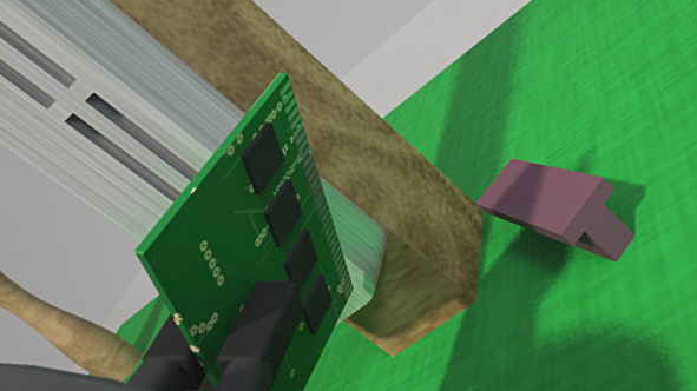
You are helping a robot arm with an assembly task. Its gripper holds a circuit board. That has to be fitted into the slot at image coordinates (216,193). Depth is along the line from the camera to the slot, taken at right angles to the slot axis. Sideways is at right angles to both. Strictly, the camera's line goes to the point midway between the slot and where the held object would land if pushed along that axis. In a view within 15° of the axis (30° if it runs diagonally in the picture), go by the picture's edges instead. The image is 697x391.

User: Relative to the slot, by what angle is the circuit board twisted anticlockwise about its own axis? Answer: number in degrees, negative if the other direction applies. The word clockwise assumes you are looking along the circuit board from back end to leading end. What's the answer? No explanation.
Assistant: -39

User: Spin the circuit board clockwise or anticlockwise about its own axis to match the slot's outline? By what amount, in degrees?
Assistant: 39° anticlockwise

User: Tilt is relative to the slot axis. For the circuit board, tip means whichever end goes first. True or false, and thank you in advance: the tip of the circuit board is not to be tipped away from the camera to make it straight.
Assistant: False

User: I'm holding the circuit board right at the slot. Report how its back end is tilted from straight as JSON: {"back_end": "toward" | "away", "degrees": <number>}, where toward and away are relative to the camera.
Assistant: {"back_end": "away", "degrees": 16}

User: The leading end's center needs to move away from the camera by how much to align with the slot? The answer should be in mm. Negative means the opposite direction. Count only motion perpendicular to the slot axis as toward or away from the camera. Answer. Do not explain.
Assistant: 19

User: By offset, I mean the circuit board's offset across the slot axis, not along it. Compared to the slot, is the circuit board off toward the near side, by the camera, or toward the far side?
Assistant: Toward the near side, 19 mm.

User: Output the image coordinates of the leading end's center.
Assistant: [321, 193]

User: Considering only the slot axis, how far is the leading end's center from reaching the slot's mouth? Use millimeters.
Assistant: 9 mm

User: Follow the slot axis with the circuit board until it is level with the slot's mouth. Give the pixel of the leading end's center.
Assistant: [331, 170]

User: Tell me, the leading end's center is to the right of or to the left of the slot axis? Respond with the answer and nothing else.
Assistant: right

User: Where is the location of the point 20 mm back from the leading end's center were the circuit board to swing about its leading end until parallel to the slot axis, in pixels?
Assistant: [295, 256]

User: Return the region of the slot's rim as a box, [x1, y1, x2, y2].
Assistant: [84, 92, 331, 280]

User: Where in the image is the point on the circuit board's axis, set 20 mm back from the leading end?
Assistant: [276, 268]
